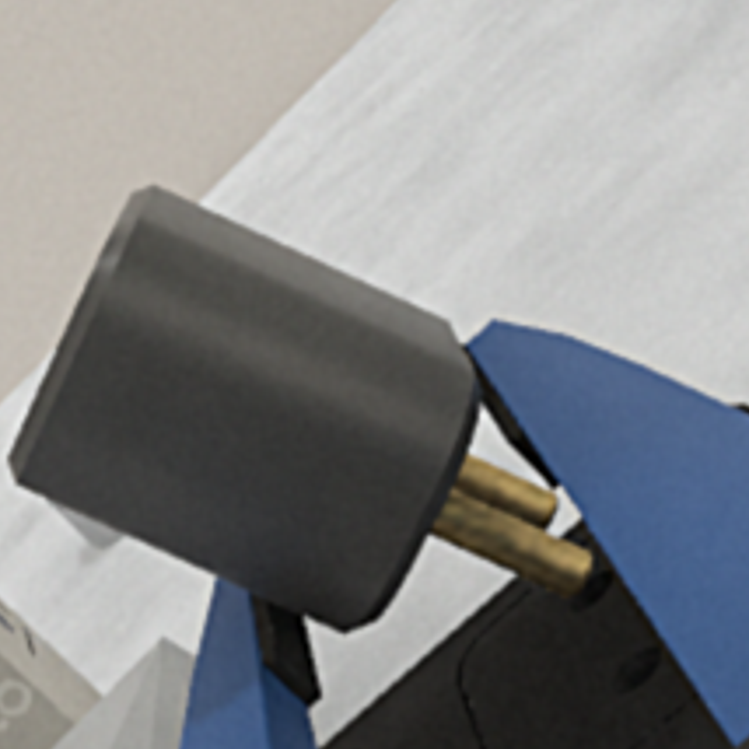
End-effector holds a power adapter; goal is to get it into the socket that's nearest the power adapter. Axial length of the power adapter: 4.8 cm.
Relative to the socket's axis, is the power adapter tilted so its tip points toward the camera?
Yes
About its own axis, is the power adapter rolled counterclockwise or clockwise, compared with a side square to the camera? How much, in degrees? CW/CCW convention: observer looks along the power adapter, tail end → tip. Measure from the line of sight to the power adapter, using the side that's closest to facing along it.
Clockwise, 11°
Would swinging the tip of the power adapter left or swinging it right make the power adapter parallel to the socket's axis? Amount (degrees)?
Left, 21°
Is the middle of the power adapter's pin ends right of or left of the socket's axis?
Right
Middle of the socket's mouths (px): (613, 628)
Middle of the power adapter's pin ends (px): (565, 544)
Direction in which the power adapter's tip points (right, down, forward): [0.91, 0.42, 0.03]
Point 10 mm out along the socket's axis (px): (538, 552)
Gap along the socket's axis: 8.2 mm
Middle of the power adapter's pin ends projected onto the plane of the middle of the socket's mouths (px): (626, 606)
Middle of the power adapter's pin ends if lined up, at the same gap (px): (551, 566)
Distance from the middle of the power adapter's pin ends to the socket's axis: 2.7 mm
